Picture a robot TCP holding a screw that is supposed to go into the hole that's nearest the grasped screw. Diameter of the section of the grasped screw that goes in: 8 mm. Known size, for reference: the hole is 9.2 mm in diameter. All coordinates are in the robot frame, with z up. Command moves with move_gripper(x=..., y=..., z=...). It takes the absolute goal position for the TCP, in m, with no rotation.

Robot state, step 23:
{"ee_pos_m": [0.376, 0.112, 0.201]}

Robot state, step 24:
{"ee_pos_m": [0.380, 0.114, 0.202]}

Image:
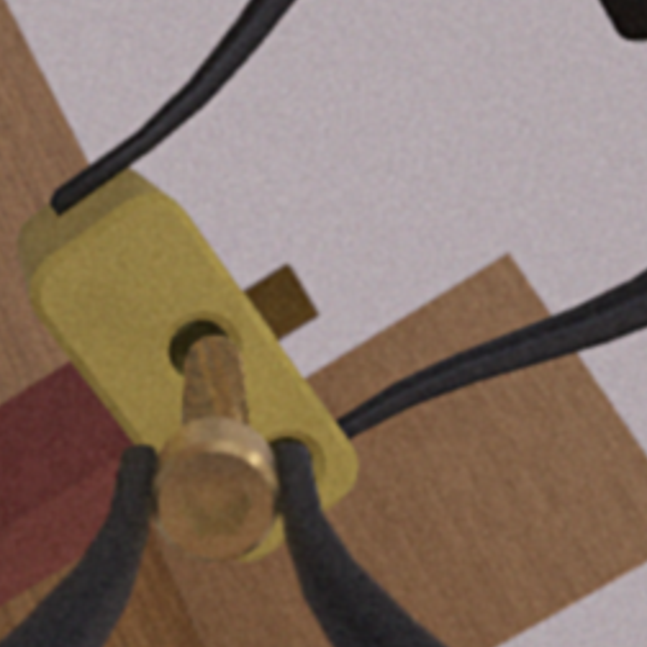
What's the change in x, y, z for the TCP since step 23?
[0.004, 0.002, 0.001]
